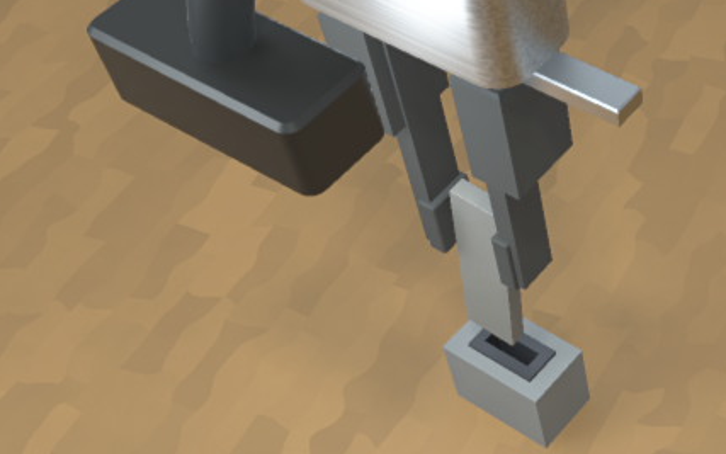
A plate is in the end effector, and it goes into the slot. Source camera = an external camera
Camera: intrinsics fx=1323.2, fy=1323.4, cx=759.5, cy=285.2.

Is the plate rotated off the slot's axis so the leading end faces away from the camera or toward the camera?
Away
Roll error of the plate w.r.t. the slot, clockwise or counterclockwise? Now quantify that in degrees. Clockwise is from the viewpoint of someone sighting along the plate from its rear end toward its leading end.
2° counterclockwise
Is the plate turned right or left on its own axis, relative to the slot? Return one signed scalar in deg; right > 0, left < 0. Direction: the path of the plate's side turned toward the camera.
2
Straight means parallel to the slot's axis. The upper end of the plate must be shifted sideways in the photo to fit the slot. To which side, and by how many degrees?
Left, 4°
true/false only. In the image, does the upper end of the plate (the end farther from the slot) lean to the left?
false
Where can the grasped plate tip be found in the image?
(495, 326)
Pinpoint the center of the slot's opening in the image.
(511, 347)
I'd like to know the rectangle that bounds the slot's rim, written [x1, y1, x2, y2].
[484, 328, 539, 366]
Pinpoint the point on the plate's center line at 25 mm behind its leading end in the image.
(491, 285)
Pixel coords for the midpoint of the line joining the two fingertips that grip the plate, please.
(489, 251)
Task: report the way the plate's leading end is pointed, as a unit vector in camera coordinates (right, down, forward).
[-0.10, 0.57, 0.81]
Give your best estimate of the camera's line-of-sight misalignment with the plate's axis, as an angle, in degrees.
33
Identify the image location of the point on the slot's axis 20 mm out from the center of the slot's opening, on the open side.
(503, 314)
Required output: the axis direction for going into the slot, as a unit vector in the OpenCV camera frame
[-0.01, 0.61, 0.79]
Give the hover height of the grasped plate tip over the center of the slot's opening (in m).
0.0146
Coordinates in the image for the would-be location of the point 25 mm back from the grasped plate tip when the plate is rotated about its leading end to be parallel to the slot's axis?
(484, 282)
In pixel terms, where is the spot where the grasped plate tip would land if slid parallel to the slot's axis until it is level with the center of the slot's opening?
(501, 350)
